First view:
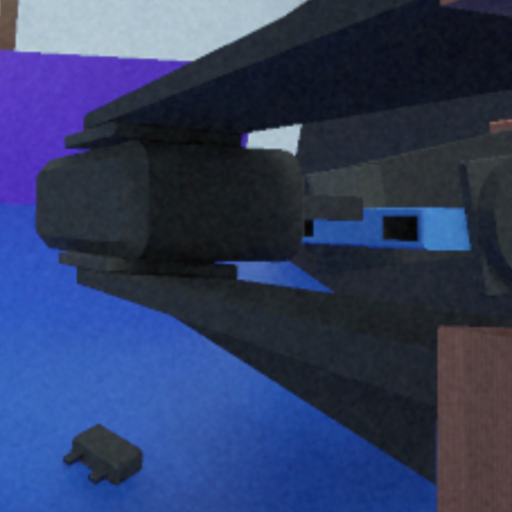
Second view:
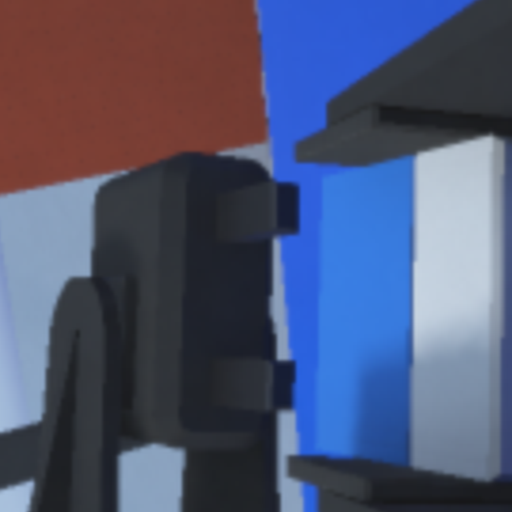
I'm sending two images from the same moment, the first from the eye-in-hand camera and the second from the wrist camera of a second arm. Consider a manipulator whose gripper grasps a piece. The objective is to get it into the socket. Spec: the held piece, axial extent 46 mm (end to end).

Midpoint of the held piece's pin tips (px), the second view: (285, 295)
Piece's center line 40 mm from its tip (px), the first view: (106, 202)
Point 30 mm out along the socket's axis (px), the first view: (203, 222)
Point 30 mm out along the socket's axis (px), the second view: (221, 317)

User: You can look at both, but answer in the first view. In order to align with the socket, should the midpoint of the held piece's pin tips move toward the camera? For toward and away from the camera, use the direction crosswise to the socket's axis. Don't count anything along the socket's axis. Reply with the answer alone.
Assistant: Yes
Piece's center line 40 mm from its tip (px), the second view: (151, 305)

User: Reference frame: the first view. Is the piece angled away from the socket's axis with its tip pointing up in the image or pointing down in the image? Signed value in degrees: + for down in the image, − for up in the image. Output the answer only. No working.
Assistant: 0.1
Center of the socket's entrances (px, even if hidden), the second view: (342, 313)
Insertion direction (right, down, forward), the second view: [0.37, -0.06, -0.93]
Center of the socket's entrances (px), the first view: (345, 226)
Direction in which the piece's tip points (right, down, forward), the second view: [0.37, -0.06, -0.93]
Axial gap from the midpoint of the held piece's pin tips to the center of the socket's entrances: 7.9 mm
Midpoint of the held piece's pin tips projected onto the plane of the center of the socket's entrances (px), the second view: (321, 293)
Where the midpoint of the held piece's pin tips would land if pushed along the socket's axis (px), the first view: (336, 210)
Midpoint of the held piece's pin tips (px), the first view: (300, 209)
